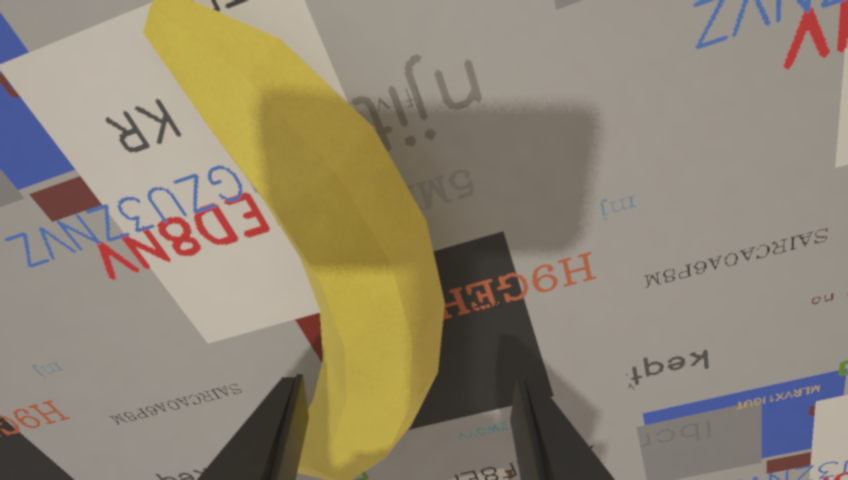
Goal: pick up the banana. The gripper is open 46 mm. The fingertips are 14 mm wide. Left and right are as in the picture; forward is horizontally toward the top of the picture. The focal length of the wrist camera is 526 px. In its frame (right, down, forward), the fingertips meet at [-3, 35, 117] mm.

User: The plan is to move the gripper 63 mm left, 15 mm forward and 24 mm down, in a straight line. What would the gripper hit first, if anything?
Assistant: The banana

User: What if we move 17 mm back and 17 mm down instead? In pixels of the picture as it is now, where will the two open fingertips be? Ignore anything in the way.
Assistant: [324, 390] and [496, 391]
